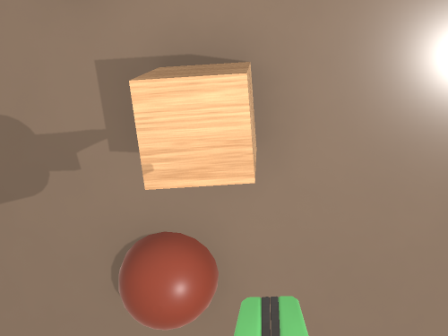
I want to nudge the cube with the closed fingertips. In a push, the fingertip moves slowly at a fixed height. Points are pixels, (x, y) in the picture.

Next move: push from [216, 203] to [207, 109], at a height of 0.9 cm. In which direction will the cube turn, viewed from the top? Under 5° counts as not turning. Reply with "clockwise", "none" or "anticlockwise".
none
